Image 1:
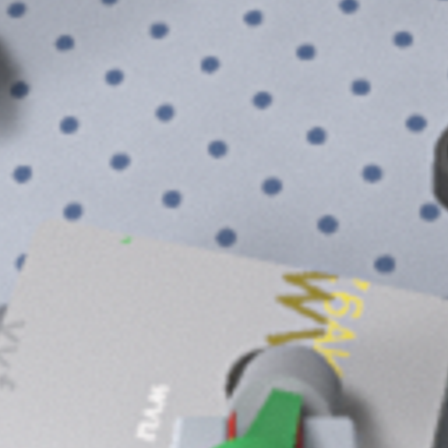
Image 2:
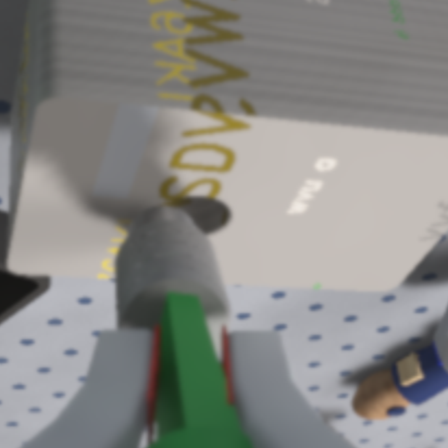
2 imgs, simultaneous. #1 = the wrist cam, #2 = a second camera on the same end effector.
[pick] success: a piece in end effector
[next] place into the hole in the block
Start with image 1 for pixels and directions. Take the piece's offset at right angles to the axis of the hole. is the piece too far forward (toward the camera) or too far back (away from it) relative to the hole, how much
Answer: too far forward, 1.2 mm
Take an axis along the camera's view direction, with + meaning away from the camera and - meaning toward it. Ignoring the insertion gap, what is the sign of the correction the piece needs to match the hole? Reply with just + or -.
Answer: +
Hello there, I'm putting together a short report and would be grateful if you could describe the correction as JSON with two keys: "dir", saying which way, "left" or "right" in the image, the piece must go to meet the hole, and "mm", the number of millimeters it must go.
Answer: {"dir": "left", "mm": 4.9}
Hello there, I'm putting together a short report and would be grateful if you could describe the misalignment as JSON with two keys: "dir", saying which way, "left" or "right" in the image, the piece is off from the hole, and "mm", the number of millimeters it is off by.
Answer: {"dir": "right", "mm": 4.9}
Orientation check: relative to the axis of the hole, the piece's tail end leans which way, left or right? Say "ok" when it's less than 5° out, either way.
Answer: left
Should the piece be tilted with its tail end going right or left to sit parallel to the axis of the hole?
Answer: right
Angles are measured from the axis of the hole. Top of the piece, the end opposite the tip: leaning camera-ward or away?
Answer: Camera-ward
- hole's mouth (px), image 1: (266, 385)
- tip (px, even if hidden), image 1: (296, 378)
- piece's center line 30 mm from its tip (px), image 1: (279, 428)
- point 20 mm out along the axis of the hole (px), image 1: (255, 337)
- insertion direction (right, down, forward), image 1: [0.08, 0.32, 0.94]
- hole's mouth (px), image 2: (190, 218)
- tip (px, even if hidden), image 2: (161, 237)
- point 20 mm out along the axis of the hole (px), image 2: (201, 328)
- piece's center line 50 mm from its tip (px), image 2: (189, 418)
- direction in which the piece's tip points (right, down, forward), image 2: [-0.11, -0.39, 0.91]
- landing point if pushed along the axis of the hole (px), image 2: (160, 220)
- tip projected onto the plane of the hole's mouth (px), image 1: (297, 385)
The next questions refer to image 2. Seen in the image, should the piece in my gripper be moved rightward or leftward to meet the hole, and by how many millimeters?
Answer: Rightward, 5.1 mm
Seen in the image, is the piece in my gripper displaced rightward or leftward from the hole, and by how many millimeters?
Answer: Leftward, 5.1 mm
